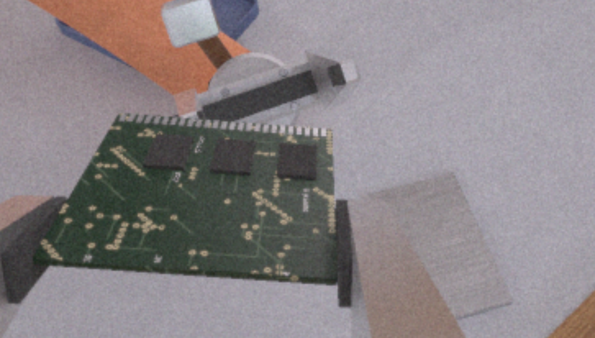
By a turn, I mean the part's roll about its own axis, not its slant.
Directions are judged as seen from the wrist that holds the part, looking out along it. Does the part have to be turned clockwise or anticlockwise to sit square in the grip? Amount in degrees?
anticlockwise, 4°
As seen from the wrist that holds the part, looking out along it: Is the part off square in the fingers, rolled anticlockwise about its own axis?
no
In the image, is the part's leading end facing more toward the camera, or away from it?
away
